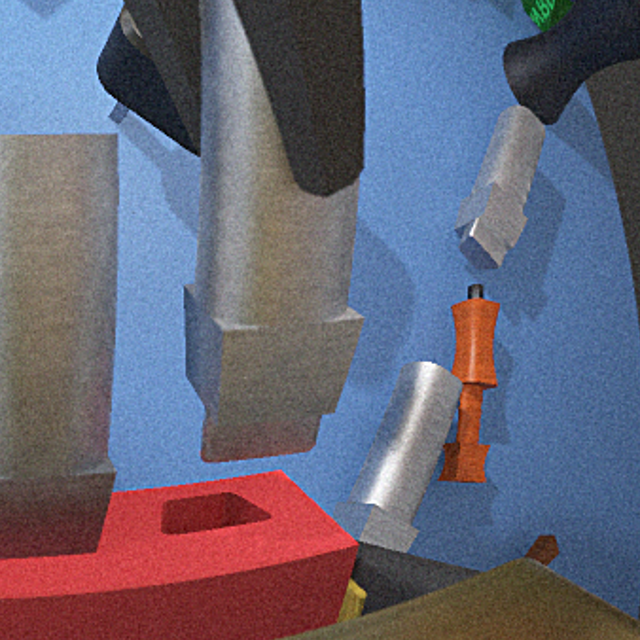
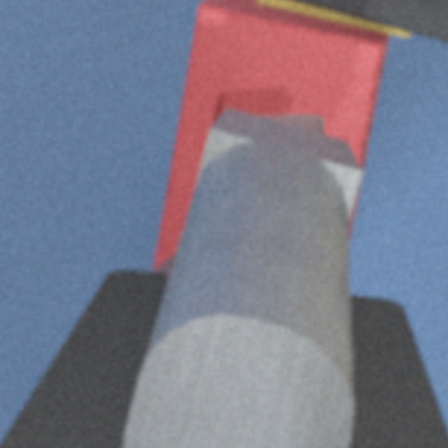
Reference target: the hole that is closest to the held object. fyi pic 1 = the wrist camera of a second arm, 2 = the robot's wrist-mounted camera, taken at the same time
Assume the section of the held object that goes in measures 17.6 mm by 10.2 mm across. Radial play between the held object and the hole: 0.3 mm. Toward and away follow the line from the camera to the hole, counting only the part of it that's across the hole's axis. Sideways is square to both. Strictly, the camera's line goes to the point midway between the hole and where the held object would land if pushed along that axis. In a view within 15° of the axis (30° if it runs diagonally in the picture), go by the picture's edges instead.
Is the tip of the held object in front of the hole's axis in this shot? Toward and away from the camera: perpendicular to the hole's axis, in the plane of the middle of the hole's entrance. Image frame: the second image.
yes
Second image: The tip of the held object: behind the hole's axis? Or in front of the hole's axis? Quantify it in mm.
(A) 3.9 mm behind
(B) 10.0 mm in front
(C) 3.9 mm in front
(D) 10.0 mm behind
C
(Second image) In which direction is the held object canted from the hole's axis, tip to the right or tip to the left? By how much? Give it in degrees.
left, 6.0 degrees
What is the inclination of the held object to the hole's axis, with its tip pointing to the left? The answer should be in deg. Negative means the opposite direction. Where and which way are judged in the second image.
6.0
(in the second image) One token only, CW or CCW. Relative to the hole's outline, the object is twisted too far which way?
CW
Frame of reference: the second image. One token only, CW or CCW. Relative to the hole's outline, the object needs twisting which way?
CCW
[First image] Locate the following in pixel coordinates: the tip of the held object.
[249, 441]
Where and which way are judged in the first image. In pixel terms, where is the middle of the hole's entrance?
[208, 511]
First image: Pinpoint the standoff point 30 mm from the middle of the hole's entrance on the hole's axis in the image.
[229, 329]
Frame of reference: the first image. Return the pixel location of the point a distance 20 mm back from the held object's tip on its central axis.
[269, 310]
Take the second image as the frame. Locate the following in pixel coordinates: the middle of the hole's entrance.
[246, 140]
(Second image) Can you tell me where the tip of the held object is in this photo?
[273, 165]
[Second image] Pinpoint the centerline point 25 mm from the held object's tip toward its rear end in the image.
[263, 240]
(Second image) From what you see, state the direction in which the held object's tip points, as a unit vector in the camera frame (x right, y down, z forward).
[0.13, -0.13, 0.98]
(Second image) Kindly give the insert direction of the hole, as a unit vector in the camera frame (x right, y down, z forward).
[0.23, -0.10, 0.97]
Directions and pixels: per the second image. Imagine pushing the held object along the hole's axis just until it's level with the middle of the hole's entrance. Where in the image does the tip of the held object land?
[288, 134]
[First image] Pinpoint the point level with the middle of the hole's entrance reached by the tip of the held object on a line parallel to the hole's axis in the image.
[236, 526]
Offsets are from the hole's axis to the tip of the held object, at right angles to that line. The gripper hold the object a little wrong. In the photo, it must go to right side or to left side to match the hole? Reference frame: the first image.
Left side
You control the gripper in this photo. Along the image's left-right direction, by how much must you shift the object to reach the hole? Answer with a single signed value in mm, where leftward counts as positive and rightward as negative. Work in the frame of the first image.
+4.6 mm
